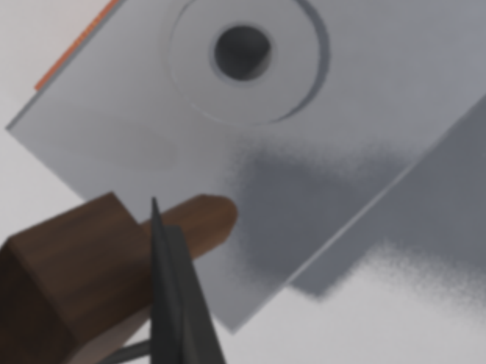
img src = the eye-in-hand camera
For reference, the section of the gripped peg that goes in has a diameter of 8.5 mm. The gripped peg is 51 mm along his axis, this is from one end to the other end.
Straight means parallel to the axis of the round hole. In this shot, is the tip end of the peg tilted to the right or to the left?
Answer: It's tilted to the right.
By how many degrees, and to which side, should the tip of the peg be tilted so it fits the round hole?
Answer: 26.8° to the left
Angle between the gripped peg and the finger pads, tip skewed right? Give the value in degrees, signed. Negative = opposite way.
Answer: +39.3
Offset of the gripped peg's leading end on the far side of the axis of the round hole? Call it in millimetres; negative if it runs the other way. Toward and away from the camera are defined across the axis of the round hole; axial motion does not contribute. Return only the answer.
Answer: +23.7
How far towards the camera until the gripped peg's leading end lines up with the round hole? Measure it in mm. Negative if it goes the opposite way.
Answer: +23.7
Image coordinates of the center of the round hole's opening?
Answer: (242, 54)
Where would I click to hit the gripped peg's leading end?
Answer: (224, 211)
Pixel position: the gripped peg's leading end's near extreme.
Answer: (226, 196)
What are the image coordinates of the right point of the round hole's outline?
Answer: (271, 59)
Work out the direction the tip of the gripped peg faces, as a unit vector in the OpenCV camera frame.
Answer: [0.64, -0.13, 0.76]
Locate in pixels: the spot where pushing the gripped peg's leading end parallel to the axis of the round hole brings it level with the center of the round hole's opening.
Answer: (227, 188)
